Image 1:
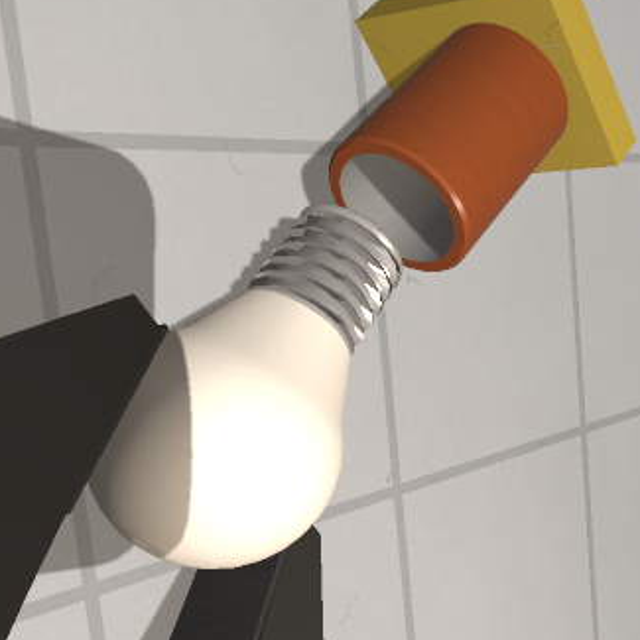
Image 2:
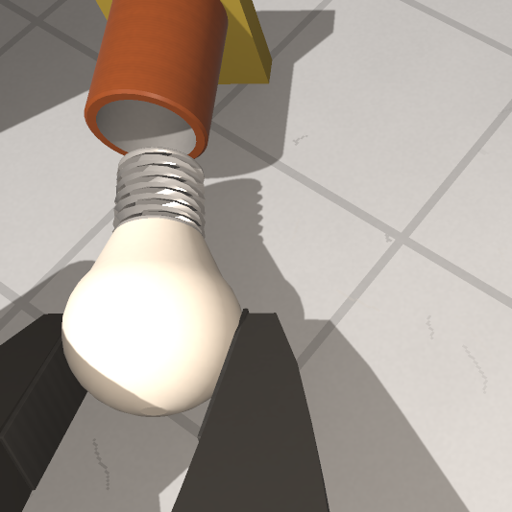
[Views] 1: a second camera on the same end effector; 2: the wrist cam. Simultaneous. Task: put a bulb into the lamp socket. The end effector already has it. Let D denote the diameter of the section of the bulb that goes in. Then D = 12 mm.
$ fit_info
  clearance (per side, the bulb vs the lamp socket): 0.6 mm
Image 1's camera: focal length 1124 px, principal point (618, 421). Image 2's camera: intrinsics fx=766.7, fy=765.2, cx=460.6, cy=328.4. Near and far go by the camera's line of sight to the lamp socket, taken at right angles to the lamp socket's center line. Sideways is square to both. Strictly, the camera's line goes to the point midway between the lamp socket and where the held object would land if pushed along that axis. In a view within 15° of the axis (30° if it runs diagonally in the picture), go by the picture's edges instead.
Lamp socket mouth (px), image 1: (396, 209)
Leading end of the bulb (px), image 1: (352, 243)
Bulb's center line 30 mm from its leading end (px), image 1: (191, 485)
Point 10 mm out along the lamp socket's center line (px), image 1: (341, 271)
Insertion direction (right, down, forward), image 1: [0.41, -0.70, 0.59]
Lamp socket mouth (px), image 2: (147, 131)
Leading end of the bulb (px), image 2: (161, 170)
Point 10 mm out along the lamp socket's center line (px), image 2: (134, 191)
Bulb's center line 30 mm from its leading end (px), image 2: (155, 362)
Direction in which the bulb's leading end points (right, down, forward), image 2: [-0.13, -0.90, 0.41]
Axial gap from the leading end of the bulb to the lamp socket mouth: 4 mm
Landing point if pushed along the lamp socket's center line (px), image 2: (166, 149)
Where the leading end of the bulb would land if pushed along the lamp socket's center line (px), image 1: (373, 221)

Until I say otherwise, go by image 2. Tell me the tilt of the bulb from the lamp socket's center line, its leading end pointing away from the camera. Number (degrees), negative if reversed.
4

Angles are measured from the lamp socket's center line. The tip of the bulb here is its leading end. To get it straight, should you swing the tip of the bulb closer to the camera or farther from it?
closer

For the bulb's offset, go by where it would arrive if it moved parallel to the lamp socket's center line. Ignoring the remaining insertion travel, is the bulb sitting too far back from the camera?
Yes.

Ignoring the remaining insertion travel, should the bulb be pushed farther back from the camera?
No.

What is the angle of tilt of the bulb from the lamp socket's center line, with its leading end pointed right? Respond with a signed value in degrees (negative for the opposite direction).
-7

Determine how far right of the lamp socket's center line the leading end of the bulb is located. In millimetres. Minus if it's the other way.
3

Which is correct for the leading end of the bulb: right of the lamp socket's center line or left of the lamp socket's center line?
Right

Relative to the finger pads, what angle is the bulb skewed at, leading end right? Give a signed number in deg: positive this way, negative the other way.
-8
